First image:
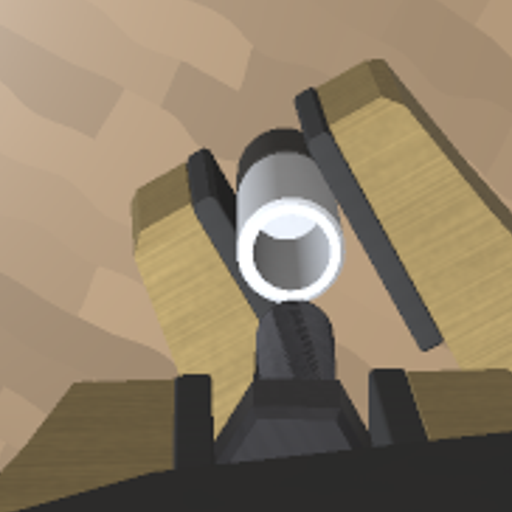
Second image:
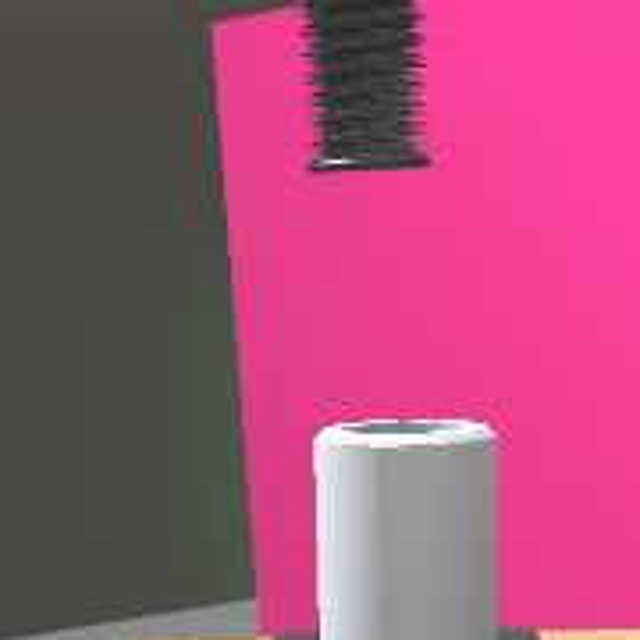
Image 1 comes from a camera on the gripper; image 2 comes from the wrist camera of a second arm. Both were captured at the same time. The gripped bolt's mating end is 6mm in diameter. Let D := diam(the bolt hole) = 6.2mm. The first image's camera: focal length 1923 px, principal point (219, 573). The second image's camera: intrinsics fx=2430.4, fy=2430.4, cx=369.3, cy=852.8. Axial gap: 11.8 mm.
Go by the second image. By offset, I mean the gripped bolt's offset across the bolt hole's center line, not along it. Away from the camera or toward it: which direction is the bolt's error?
Toward the camera.
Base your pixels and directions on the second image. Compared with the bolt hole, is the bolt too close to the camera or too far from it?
Too close
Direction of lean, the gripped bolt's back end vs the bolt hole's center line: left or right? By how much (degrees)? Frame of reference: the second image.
Left, 2°
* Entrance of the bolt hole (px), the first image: (291, 252)
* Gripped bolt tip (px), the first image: (295, 335)
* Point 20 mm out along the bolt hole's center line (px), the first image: (298, 326)
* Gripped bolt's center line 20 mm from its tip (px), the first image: (294, 430)
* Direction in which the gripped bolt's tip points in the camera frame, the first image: [0.04, -0.42, 0.90]
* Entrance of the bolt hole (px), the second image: (405, 427)
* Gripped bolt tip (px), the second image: (369, 170)
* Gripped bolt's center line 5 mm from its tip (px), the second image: (363, 54)
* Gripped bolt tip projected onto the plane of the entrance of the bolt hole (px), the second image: (374, 434)
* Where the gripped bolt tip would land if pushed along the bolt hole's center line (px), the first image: (290, 291)
